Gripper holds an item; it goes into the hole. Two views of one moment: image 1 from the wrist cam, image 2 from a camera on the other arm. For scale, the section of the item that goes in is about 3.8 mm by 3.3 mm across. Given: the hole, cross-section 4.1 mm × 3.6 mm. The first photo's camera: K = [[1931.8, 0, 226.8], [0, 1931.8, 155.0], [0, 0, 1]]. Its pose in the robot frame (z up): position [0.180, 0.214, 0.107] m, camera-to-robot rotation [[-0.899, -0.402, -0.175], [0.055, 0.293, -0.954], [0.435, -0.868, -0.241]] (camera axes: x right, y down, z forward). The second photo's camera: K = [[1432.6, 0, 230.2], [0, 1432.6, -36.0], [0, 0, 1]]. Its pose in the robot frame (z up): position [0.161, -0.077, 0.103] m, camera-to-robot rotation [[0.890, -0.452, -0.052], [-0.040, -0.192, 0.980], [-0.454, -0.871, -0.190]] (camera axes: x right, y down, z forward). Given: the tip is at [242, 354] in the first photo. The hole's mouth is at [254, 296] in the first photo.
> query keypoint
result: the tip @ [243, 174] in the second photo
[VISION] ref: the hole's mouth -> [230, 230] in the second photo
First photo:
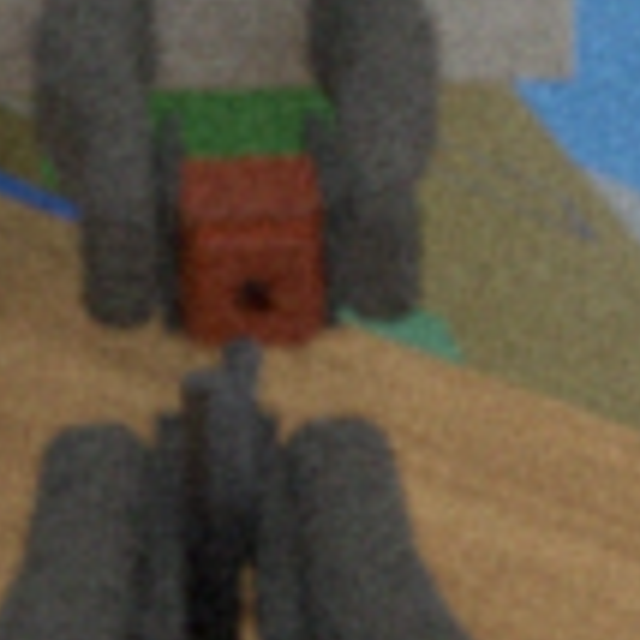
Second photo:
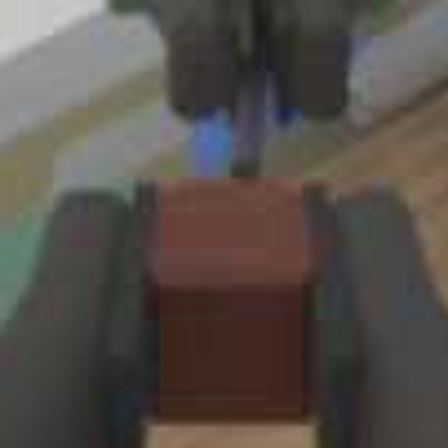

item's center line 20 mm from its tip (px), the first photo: [233, 452]
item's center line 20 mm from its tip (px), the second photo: [251, 112]
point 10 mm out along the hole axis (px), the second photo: [230, 190]
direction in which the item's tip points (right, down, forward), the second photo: [-0.05, 0.23, -0.97]
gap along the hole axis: 14 mm
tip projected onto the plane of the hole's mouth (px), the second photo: [245, 230]
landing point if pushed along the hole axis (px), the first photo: [238, 296]
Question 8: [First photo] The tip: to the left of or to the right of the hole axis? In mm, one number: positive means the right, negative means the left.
-1
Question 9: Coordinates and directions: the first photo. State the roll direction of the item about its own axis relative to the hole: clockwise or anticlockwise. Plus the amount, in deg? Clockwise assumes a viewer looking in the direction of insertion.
Hard to tell from this view: somewhere between 5° clockwise and 24° anticlockwise. I'd look again from closer, or from another side.
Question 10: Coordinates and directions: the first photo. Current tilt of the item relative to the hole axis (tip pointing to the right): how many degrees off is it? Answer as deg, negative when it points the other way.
3
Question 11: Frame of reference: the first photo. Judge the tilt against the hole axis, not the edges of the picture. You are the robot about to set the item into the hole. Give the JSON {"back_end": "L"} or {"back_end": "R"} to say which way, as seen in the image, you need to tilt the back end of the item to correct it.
{"back_end": "R"}
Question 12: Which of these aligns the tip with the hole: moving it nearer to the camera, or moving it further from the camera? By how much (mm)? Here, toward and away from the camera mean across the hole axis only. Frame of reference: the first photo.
0 mm
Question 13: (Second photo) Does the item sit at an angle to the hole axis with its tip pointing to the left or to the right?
left
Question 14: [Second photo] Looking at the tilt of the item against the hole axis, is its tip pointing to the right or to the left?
left
